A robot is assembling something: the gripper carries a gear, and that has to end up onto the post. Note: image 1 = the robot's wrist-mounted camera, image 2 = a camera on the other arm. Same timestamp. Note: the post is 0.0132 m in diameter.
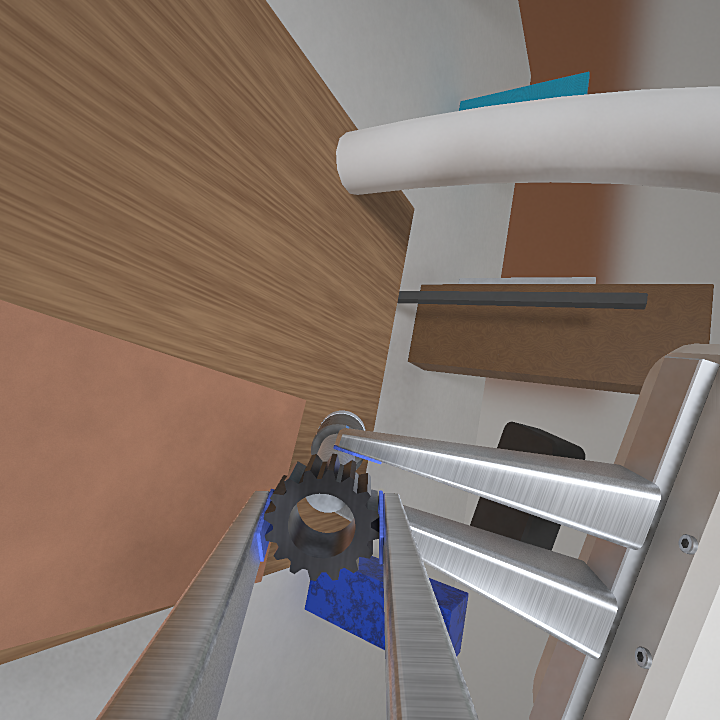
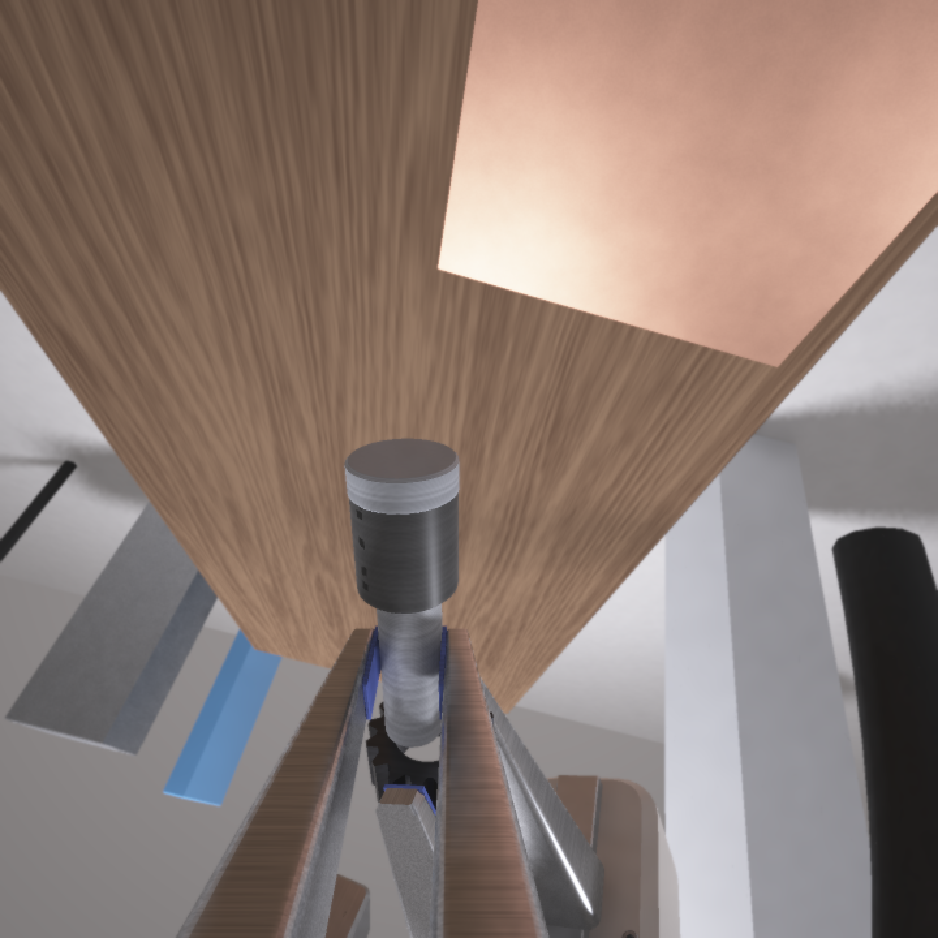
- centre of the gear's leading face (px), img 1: (327, 504)
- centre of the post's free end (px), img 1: (327, 489)
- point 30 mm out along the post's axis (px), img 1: (313, 544)
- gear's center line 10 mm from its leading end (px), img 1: (322, 521)
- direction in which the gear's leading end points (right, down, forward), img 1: [0.03, -0.10, 0.99]
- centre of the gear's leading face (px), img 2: (431, 728)
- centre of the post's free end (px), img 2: (414, 722)
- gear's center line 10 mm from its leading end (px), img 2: (433, 759)
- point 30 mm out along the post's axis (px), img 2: (418, 811)
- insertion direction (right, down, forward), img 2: [0.01, -0.92, -0.39]
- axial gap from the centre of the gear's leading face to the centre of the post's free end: 0.7 mm
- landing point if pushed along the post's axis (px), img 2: (430, 726)
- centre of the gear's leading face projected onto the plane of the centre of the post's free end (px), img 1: (327, 503)
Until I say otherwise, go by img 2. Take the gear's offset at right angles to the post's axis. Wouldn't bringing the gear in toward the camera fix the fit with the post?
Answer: No
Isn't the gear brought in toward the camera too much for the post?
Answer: Yes
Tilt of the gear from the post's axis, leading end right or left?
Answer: left
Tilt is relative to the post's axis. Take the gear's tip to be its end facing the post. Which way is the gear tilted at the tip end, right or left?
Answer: Left
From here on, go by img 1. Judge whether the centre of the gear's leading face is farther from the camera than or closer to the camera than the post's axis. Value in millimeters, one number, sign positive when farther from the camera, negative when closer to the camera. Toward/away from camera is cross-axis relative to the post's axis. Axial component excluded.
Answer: 3.8
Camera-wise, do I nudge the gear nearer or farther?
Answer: nearer
